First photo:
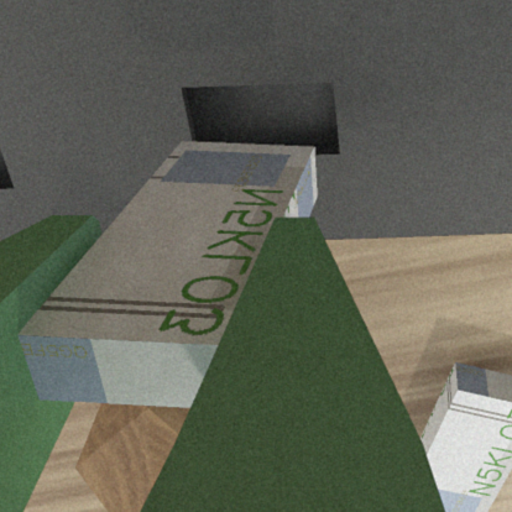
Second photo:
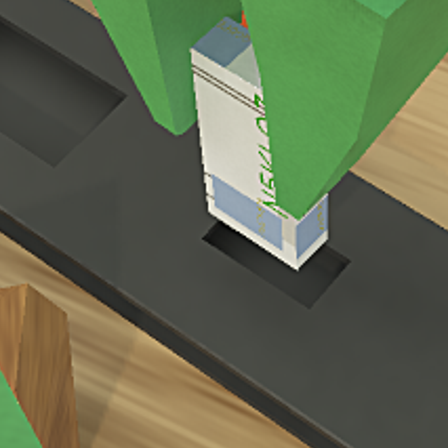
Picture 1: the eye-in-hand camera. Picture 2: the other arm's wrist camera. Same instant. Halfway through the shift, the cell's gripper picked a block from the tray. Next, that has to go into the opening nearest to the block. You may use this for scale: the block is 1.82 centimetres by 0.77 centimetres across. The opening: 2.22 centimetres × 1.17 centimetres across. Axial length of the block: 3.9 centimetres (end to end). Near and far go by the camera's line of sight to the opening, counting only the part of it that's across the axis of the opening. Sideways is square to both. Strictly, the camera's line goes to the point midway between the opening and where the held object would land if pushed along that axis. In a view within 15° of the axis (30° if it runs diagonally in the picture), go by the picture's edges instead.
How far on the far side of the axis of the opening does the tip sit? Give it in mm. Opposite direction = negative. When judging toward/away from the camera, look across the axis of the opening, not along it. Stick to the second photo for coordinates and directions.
-2.1
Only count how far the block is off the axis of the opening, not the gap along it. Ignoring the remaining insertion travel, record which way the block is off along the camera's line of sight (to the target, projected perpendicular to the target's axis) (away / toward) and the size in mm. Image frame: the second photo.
Toward, 2.1 mm
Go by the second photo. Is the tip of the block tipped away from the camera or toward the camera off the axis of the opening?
Toward
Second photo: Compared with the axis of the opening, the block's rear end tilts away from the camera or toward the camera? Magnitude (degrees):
Away, 2 degrees
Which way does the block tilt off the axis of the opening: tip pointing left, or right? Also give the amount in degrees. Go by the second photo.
Right, 3 degrees
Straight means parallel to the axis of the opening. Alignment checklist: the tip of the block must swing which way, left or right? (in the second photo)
left
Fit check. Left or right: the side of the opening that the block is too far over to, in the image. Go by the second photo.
Left
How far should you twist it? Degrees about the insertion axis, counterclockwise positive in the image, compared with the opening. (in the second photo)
+3
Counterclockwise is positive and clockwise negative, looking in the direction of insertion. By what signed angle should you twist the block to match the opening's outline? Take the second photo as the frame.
+3°
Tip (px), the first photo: [250, 168]
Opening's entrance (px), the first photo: [262, 121]
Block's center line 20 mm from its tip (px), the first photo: [202, 250]
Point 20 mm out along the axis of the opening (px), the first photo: [232, 185]
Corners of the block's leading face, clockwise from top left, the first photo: [181, 141], [314, 146], [317, 195], [189, 190]
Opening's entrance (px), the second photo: [275, 249]
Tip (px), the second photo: [267, 225]
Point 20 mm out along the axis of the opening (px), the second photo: [278, 180]
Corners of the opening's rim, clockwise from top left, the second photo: [244, 192], [351, 260], [309, 309], [201, 238]
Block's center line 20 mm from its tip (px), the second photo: [262, 147]
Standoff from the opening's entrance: 10.5 mm
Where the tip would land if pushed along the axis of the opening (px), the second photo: [266, 259]
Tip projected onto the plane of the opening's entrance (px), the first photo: [264, 137]
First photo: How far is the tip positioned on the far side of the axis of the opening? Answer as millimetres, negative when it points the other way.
2.2
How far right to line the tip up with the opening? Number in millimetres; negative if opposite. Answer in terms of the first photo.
-1.2
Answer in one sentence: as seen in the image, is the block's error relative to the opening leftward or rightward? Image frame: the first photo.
Its error is rightward.
